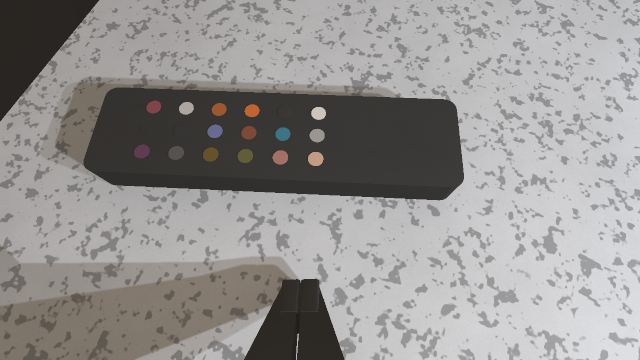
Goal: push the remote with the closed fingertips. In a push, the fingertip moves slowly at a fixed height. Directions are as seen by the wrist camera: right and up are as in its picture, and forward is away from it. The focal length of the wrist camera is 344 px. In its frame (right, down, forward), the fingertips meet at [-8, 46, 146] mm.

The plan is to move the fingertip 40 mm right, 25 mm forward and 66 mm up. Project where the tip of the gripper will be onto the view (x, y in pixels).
[385, 141]

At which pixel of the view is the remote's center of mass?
[276, 142]

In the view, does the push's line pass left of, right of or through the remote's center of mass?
Right of it

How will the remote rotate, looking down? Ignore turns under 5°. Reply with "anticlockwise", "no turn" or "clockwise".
anticlockwise

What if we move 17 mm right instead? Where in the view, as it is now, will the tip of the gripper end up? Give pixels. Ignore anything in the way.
[342, 289]

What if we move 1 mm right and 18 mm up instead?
[304, 246]
